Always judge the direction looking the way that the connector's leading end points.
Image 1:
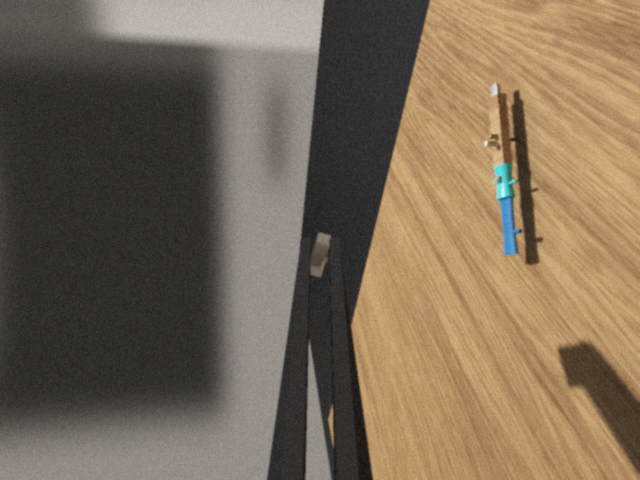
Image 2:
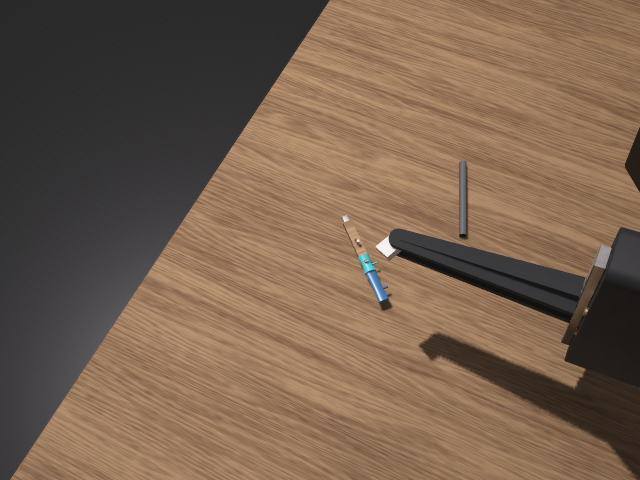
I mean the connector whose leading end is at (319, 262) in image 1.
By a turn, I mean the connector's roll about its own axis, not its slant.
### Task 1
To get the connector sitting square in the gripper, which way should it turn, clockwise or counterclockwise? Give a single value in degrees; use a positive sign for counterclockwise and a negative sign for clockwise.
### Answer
16
